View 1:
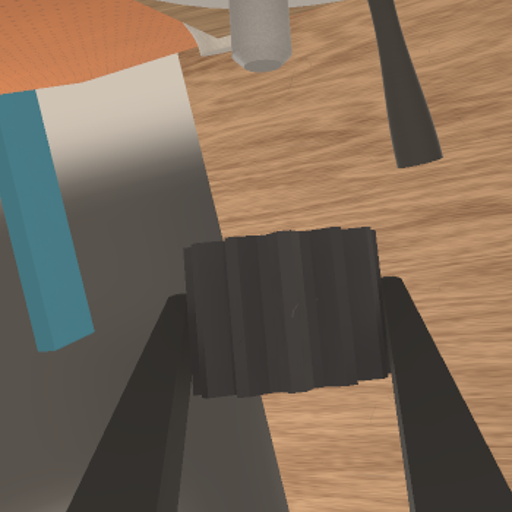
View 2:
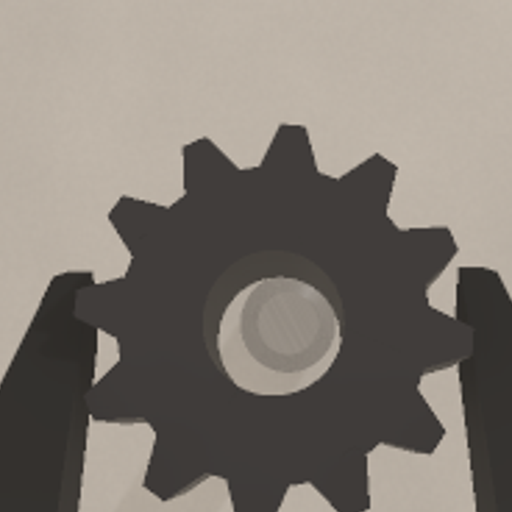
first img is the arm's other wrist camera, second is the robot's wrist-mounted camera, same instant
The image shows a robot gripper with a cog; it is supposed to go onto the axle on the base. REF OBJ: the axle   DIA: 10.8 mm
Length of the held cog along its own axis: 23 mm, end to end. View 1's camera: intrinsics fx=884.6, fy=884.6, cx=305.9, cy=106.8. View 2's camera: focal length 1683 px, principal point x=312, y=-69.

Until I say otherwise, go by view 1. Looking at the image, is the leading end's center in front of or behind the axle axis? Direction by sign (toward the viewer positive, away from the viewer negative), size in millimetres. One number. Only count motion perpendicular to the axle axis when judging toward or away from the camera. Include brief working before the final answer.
Leading end at x=279, y=239, axle at x=262, y=66
Gap along the axis ≈ 31.4 mm
Pushed straight on, it lands at x=267, y=62
Its miss has a component of 2.9 px toward the viewer
Scale that way ≈ 1.86 px/mm
Offset = 2.9 / 1.86 = 1.6 mm
=> +1.6
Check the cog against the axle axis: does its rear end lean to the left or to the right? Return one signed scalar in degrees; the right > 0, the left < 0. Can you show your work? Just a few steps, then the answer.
Leading end at x=279, y=239
20 mm back along its center line: x=291, y=362
If it were straight, that would be at x=288, y=363
The difference has a component of 2.8 px to the right
At about 6.18 px/mm, that's 2.8 / 6.18 = 0.5 mm
Its rear end leans asin(0.5 / 20) = 1° that way, so its leading end points to the left
=> +1
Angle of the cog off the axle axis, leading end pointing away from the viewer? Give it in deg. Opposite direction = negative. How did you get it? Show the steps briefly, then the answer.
If it were straight, the cog would be seen about 82° from end-on
It's seen about 86° from end-on
Its rear end leans 86 - 82 = 4° away from the viewer, so its leading end points toward the viewer
=> -4
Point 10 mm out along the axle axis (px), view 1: x=266, y=119
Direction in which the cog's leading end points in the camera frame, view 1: [-0.10, -0.97, 0.22]
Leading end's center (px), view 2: x=279, y=339
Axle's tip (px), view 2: x=288, y=323
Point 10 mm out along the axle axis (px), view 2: x=288, y=322
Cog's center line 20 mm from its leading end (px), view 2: x=274, y=324
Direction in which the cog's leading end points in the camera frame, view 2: [0.00, 0.29, 0.96]
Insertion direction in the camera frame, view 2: [-0.02, 0.23, 0.97]
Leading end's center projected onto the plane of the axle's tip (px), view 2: x=280, y=337
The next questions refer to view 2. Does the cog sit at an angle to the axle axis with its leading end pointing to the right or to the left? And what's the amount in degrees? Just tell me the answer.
Right, 1°
